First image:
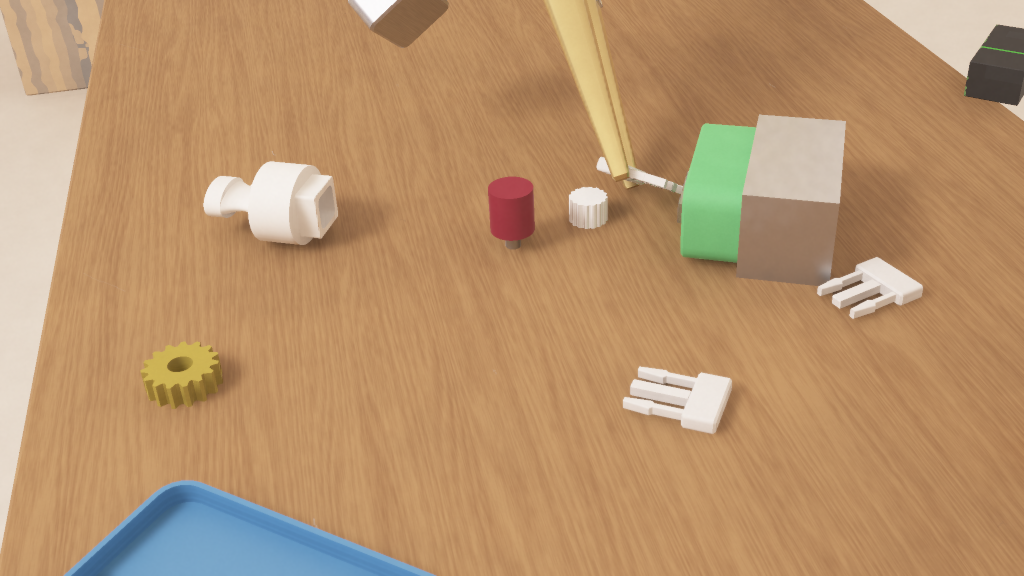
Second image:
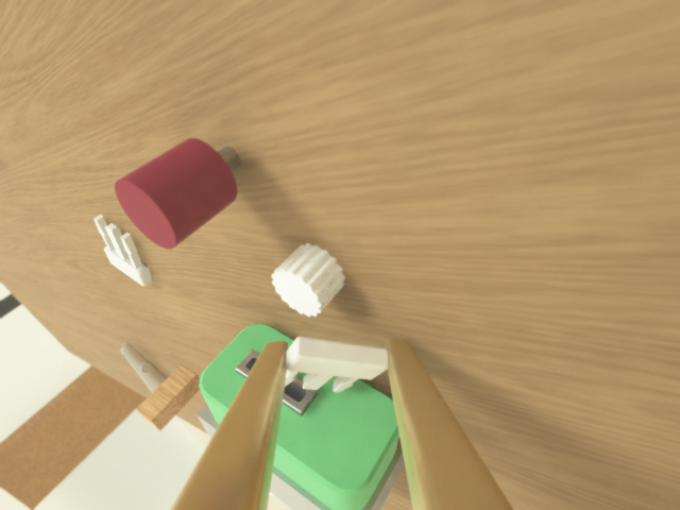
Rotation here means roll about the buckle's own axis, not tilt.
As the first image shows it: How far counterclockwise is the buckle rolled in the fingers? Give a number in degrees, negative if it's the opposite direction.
2
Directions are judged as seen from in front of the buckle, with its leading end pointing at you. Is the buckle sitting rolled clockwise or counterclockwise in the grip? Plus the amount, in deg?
counterclockwise, 2°
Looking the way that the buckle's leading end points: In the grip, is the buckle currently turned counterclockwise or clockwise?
clockwise
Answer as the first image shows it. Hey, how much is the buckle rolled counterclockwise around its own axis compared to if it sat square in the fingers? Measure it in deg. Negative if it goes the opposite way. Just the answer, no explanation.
2
